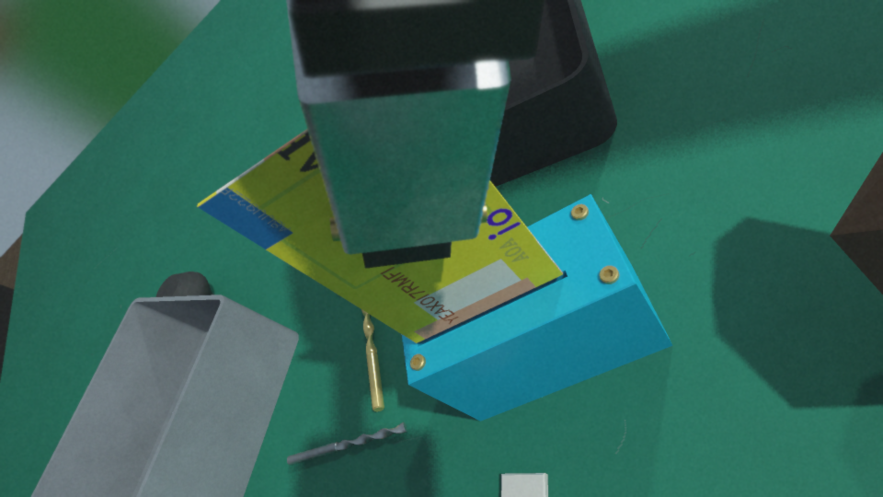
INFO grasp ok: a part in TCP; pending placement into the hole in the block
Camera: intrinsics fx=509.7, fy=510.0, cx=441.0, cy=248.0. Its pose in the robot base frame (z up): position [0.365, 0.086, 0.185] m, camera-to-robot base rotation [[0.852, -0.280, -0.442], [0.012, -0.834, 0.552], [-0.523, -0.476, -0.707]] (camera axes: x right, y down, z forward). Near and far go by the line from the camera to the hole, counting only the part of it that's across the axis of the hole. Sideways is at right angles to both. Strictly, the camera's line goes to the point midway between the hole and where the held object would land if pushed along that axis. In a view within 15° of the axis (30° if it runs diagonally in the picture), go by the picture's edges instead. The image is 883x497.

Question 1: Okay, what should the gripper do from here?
It's lined up and straight, so guide it straight in.
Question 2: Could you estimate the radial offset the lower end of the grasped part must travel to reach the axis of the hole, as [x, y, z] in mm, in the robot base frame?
[-0.1, 0.4, 0.0]
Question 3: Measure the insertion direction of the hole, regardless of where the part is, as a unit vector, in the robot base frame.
[0.00, 0.00, -1.00]
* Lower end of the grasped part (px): (485, 309)
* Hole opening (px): (487, 310)
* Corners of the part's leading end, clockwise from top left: (419, 339), (558, 274), (559, 276), (420, 341)
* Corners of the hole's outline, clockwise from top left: (416, 340), (565, 270), (567, 276), (417, 346)
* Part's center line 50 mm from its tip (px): (394, 231)
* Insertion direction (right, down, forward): [0.52, 0.48, 0.71]
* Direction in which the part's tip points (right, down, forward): [0.52, 0.48, 0.71]
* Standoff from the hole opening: 1.6 mm
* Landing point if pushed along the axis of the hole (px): (488, 311)
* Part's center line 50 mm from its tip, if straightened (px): (393, 231)
